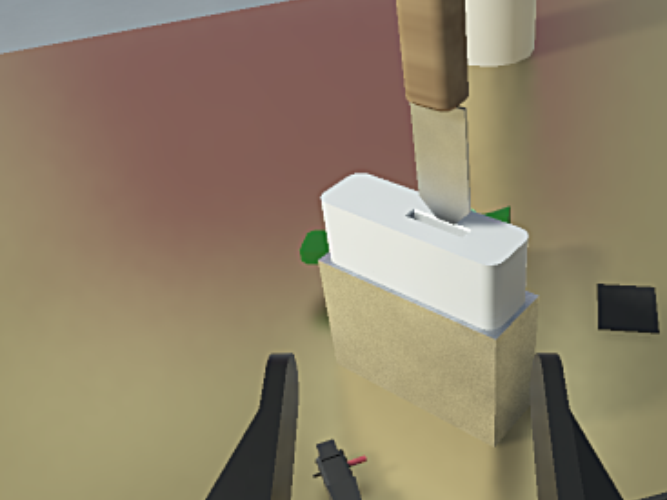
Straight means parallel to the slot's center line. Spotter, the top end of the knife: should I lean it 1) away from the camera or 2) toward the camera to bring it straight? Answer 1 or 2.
1
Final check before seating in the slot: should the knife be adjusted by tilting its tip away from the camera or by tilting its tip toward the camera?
It should be adjusted by tilting its tip 2° toward the camera.
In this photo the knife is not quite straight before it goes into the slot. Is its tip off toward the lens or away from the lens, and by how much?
Away from the lens, 2°
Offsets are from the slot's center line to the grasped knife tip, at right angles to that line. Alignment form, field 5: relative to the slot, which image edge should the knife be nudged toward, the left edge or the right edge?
Left edge
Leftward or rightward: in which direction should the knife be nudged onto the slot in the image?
Leftward
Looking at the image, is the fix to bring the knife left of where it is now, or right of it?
The fix is to bring it left.
